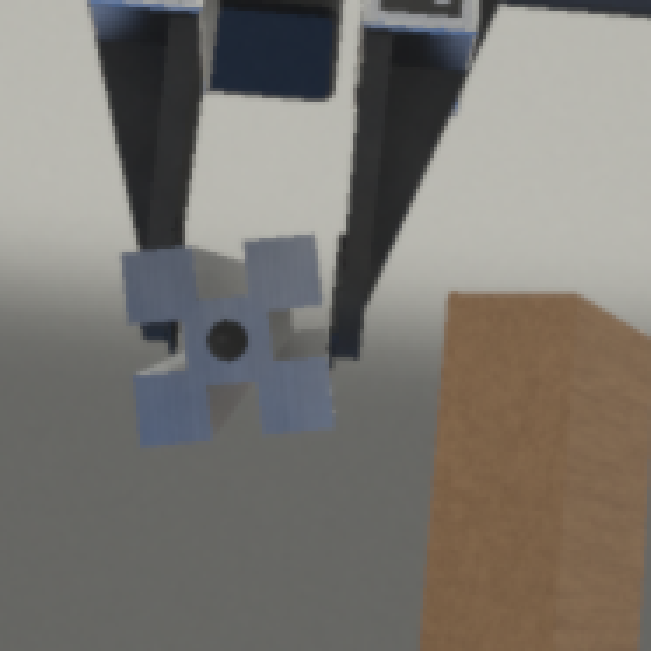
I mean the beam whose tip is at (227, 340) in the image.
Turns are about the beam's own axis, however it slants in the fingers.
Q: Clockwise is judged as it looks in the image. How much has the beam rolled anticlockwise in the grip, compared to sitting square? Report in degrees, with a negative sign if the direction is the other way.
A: 11
